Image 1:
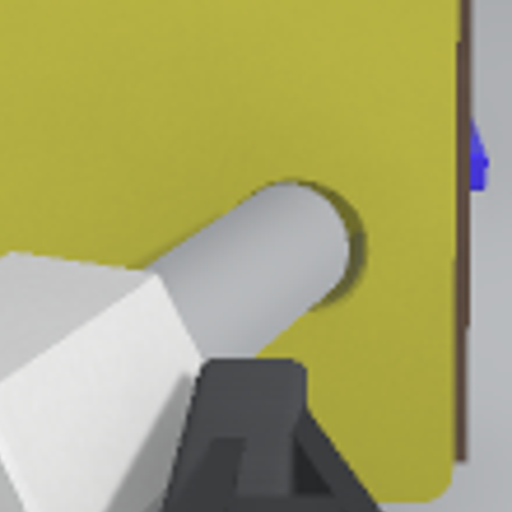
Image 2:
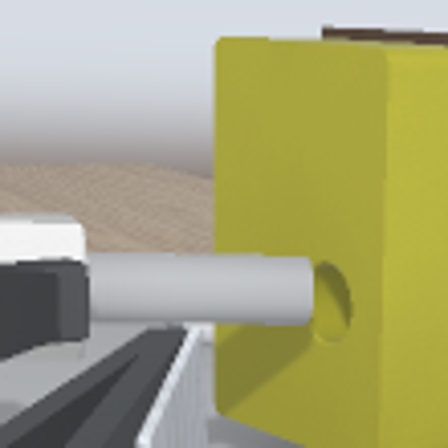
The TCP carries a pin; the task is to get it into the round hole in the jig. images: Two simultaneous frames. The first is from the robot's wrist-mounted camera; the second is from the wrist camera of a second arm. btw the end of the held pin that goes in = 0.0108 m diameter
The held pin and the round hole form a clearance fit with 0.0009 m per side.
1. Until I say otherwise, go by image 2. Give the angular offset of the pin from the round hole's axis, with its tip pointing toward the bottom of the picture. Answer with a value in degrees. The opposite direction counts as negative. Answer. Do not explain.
6
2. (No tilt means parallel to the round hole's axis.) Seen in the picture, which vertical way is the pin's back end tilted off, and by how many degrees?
Up, 6°
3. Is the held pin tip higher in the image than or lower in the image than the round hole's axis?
higher
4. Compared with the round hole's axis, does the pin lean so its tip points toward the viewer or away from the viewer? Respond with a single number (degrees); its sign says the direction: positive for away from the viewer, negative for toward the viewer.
-19
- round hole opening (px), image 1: [294, 250]
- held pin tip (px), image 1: [292, 242]
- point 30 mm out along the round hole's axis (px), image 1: [265, 400]
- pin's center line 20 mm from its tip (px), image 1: [188, 321]
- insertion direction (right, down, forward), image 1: [0.00, -0.17, 0.98]
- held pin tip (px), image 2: [305, 290]
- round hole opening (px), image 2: [326, 303]
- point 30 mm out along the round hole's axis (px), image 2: [162, 320]
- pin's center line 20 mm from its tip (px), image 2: [179, 288]
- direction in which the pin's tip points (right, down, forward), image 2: [0.94, -0.02, 0.34]
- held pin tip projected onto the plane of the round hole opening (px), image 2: [327, 288]
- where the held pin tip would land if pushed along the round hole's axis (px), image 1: [295, 225]
